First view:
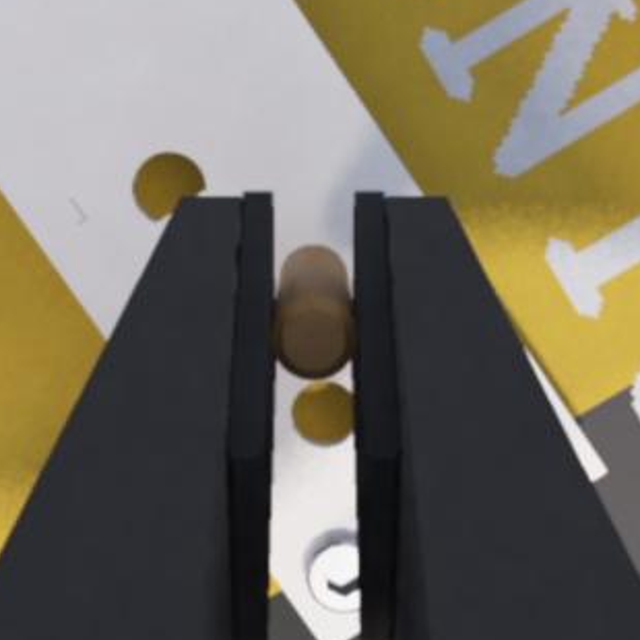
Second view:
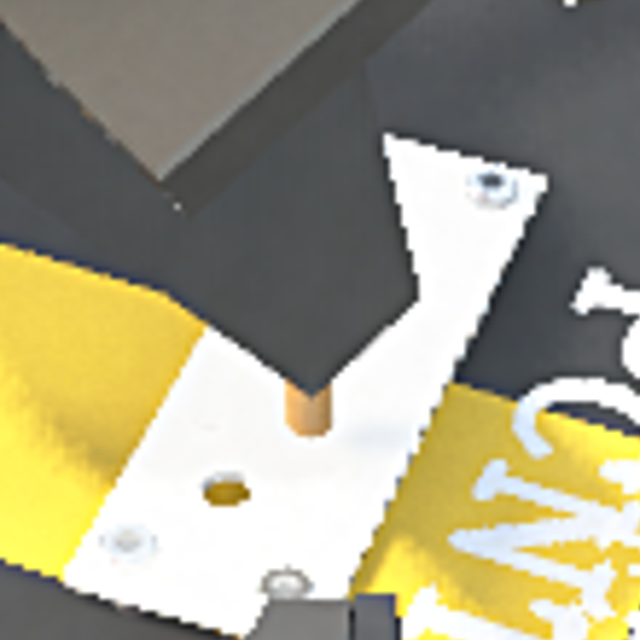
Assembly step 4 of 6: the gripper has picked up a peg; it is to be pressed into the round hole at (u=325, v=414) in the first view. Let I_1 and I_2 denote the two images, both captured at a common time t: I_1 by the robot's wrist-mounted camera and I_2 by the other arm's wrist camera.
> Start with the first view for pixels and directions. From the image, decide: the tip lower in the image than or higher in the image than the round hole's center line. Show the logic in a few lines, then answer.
Tip at (313, 277), round hole at (325, 414)
Gap along the axis ≈ 2.3 mm
Pushed straight in, it lands at (313, 273)
Its miss has a component of 141.0 px up in the image
Scale that way ≈ 11.14 px/mm
Offset = 141.0 / 11.14 = 12.7 mm
=> Higher
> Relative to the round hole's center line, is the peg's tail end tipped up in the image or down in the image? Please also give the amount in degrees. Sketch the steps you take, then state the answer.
Tip at (313, 277)
30 mm back along its center line: (313, 330)
If it were straight, that would be at (311, 336)
The difference has a component of 5.5 px up in the image
At about 14.08 px/mm, that's 5.5 / 14.08 = 0.4 mm
Its tail end leans asin(0.4 / 30) = 1° that way, so its tip points down in the image
=> Up, 1 degree
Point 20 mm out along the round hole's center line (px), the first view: (325, 469)
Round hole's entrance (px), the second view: (226, 489)
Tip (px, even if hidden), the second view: (310, 424)
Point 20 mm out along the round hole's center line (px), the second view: (216, 366)
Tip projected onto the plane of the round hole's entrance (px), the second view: (311, 438)
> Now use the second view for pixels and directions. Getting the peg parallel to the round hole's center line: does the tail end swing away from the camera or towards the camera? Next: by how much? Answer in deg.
0 degrees
